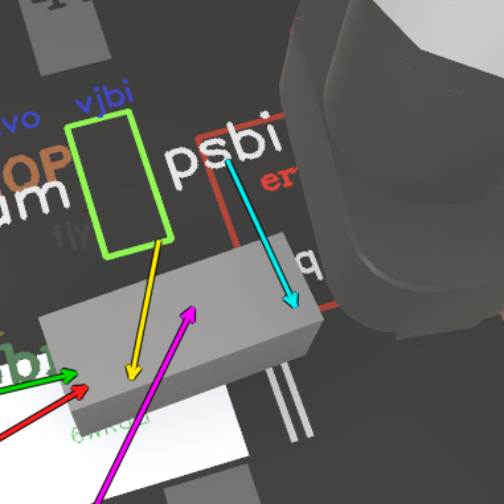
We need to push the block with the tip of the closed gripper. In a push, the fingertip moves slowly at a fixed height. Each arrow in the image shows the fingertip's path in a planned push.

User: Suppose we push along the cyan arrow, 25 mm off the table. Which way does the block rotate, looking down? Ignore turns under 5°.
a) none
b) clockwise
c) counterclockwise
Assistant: b

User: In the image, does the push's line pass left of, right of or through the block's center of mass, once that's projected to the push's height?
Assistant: Right of it

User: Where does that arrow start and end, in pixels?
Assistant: From (227, 161) to (294, 305)
